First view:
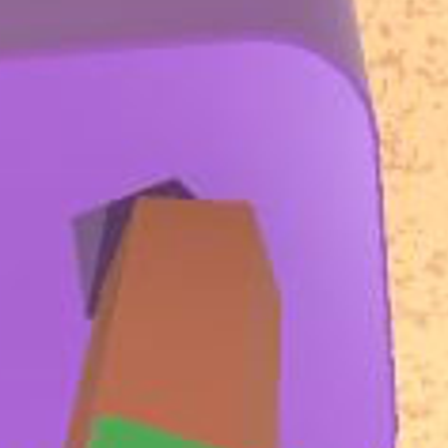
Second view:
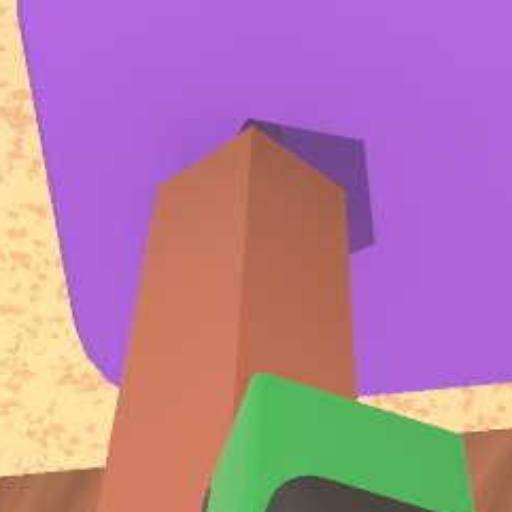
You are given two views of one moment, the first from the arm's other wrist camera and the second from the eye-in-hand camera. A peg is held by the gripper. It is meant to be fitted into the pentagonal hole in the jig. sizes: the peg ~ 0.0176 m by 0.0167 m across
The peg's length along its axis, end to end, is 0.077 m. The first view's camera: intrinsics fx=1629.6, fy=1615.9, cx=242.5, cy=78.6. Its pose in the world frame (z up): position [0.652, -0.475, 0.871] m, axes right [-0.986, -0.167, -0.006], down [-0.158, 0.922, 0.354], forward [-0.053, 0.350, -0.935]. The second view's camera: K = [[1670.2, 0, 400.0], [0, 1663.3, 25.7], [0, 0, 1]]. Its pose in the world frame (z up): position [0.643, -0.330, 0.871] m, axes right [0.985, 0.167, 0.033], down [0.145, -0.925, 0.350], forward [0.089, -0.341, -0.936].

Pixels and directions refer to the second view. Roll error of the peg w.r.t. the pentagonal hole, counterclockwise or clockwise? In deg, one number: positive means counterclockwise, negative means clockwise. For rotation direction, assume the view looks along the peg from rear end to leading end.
-26
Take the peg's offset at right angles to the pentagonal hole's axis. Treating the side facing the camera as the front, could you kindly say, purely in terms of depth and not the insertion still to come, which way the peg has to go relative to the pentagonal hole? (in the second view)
Toward the front
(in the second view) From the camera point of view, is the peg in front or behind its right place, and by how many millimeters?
Behind, 0.8 mm
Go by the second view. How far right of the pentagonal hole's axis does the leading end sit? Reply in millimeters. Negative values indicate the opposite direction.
-3.6
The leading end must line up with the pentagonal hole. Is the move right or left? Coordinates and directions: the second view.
Right
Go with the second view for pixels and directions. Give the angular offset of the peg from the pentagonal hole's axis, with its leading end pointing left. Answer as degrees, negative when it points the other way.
1
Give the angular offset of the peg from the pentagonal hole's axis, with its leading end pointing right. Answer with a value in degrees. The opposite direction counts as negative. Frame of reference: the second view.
-1
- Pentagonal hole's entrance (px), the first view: (156, 262)
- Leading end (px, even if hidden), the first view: (192, 266)
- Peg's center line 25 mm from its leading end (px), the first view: (175, 405)
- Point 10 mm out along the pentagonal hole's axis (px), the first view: (150, 311)
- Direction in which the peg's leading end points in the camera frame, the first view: [0.03, -0.36, 0.93]
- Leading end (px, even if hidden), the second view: (250, 213)
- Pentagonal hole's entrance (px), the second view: (289, 200)
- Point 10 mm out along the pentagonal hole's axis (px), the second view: (286, 250)
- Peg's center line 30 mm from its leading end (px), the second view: (240, 387)
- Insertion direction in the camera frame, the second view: [-0.03, -0.35, 0.94]
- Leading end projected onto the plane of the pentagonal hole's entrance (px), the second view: (251, 204)
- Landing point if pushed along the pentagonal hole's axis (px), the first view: (193, 258)
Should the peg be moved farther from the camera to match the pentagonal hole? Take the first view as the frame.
Yes
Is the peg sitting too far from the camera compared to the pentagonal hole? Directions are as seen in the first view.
No
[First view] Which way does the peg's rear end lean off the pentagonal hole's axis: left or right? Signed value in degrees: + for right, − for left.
-1
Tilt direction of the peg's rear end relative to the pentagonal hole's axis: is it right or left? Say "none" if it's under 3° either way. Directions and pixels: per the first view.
none
